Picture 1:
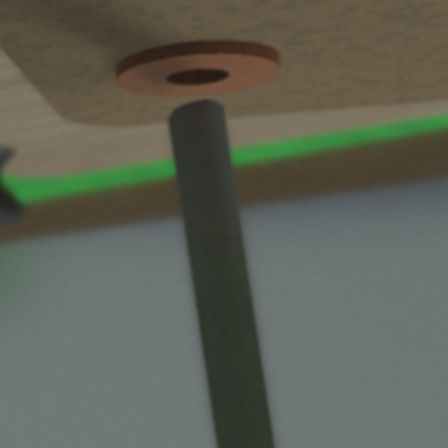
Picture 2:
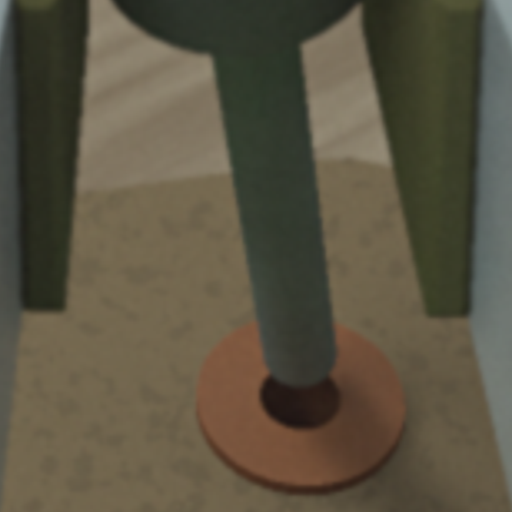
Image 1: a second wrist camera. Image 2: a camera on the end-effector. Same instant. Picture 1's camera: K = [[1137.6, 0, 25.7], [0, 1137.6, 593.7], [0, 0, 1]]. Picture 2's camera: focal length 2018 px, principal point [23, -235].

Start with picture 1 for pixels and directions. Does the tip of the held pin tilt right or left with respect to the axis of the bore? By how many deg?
Left, 8°

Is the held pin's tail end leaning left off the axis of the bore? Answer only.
No

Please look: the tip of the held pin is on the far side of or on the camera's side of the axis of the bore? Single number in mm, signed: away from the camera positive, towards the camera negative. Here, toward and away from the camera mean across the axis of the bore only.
1.7

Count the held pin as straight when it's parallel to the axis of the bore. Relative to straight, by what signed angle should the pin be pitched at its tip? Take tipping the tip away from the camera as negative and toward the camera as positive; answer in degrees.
+12°

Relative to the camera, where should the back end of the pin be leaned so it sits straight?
Away from the camera
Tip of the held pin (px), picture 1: [195, 112]
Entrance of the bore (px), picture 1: [197, 77]
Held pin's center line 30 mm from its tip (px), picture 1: [239, 402]
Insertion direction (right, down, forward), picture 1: [-0.03, -0.98, -0.18]
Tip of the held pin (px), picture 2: [300, 353]
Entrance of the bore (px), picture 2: [300, 396]
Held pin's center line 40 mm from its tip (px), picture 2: [256, 51]
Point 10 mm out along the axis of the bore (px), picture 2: [304, 308]
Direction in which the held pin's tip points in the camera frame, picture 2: [0.17, 0.68, 0.71]
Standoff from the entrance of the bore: 2.9 mm
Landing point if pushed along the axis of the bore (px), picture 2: [298, 378]
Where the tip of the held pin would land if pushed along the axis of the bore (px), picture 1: [195, 81]

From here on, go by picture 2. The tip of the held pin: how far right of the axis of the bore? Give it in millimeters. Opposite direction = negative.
-0.2
